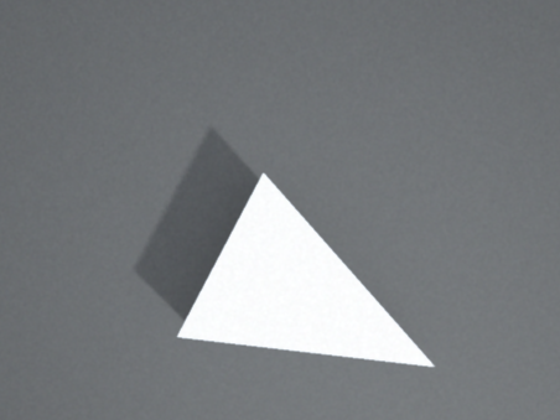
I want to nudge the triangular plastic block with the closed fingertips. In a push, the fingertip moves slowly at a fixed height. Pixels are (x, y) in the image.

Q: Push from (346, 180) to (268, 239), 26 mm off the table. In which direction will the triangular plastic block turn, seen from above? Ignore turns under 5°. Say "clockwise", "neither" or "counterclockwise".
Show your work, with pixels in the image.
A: In the image, it goes mostly left.
The center of mass is at (289, 288).
The push's line passes above the center of mass.
Pushing left, above the center of mass, turns it counterclockwise.
Answer: counterclockwise
